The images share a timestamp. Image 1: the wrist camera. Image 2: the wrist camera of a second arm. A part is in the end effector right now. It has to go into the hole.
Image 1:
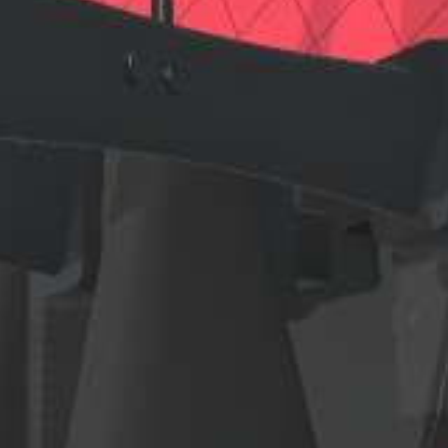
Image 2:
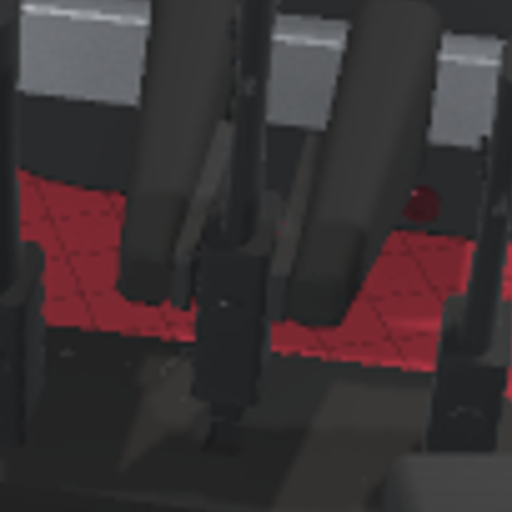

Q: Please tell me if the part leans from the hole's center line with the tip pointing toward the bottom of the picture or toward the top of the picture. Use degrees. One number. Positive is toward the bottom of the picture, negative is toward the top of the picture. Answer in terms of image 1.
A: 0
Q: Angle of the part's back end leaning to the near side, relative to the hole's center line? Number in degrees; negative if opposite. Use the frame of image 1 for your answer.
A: 0
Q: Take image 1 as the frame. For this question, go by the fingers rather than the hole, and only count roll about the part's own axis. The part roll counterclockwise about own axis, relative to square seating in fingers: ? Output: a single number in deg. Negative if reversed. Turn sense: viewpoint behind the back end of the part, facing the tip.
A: 2
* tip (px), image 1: (317, 251)
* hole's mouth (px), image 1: (361, 257)
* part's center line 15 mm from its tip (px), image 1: (167, 227)
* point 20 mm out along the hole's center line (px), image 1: (165, 226)
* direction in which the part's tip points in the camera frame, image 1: [0.81, 0.14, 0.56]
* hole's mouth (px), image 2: (225, 438)
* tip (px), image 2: (228, 405)
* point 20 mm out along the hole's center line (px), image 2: (236, 295)
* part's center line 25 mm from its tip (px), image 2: (242, 220)
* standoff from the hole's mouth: 5 mm
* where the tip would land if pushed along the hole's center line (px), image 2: (225, 438)
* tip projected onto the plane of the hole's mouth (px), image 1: (360, 258)
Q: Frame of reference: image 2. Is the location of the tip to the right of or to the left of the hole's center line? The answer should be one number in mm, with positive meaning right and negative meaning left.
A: 0
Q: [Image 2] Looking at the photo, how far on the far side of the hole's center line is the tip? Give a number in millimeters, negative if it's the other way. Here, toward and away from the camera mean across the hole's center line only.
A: 0
